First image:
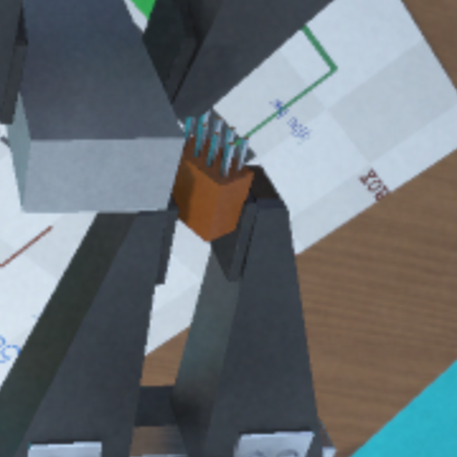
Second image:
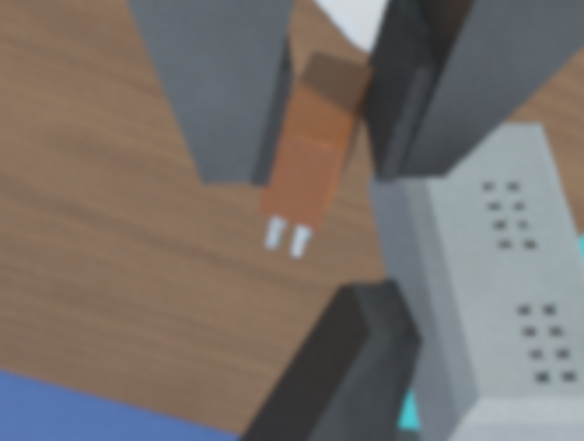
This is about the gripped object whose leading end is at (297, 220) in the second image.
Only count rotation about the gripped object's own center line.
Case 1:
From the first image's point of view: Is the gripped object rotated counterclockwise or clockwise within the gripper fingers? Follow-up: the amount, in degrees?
counterclockwise, 26 degrees
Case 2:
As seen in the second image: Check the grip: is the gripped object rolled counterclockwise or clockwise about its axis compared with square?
clockwise
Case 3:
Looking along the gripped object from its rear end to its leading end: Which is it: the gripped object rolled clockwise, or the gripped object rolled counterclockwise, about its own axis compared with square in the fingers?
clockwise
